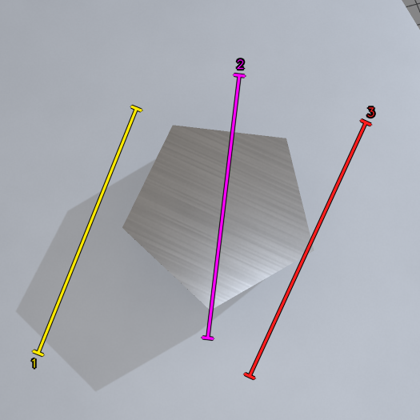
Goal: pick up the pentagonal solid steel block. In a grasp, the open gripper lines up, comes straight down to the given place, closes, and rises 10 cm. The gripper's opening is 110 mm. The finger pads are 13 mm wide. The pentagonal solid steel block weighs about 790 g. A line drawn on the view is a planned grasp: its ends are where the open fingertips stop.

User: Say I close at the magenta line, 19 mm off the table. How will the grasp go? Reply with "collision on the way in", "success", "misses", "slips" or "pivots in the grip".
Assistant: success
